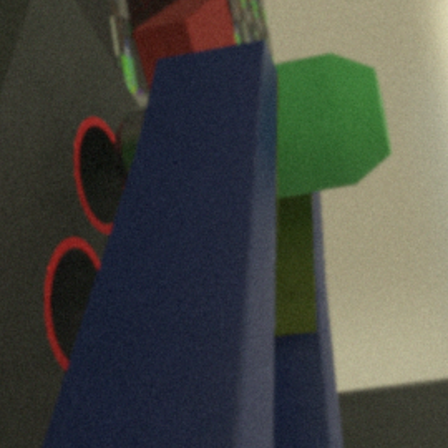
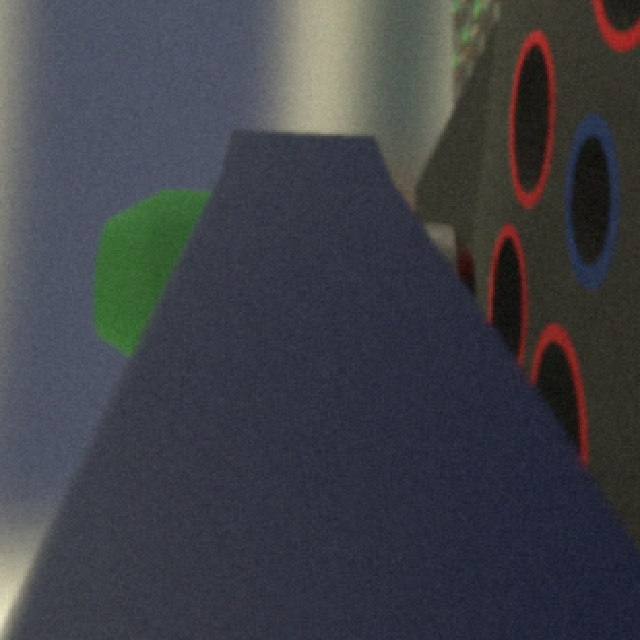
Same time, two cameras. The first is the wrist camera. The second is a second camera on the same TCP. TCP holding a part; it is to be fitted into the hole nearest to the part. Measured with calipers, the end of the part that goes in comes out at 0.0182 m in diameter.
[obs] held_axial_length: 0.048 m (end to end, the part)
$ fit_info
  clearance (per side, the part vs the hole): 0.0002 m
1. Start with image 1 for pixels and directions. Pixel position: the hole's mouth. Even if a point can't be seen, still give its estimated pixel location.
(102, 174)
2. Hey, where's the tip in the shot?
(128, 158)
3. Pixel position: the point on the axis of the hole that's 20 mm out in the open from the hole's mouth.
(204, 155)
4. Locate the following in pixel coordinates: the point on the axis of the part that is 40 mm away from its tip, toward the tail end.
(338, 119)
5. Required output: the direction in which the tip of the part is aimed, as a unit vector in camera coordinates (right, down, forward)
[-0.97, 0.19, 0.16]
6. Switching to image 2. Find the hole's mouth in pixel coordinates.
(506, 307)
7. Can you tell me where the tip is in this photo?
(466, 295)
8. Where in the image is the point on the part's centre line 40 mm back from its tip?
(166, 279)
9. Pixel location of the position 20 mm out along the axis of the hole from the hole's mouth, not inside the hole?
(353, 299)
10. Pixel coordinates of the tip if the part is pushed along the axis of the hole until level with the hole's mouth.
(502, 296)
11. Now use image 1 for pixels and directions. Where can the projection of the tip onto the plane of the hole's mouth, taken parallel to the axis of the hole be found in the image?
(104, 163)
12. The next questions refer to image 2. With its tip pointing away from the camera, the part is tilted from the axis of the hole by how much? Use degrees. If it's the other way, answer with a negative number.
0
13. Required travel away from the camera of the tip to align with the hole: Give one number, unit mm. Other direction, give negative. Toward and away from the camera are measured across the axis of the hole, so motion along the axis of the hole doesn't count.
-2.4
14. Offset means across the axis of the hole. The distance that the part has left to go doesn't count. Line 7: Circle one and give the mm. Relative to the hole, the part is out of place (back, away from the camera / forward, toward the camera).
Back, away from the camera, 2.4 mm
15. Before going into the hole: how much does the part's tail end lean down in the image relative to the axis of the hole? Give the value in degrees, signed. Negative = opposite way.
0
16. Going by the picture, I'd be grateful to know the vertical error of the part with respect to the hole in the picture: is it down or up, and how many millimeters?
Up, 1.4 mm
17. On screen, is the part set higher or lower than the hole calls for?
higher
